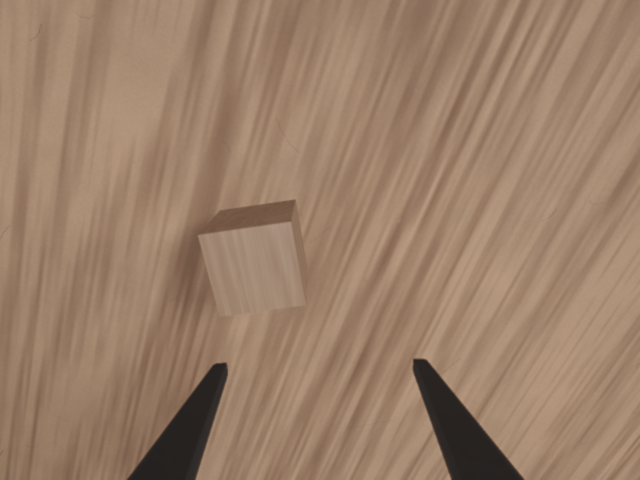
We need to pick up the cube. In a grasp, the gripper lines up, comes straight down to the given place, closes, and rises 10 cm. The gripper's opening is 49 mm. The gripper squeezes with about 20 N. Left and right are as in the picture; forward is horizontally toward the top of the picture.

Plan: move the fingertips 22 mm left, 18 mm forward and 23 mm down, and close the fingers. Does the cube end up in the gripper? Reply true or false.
false

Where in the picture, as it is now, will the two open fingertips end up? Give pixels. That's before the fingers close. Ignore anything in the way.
[167, 268] and [328, 265]

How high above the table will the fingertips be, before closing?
33 mm

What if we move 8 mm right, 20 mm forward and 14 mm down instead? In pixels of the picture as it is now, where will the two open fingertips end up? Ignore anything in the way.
[260, 276] and [433, 272]

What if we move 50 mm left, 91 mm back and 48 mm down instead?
[156, 465] and [262, 463]
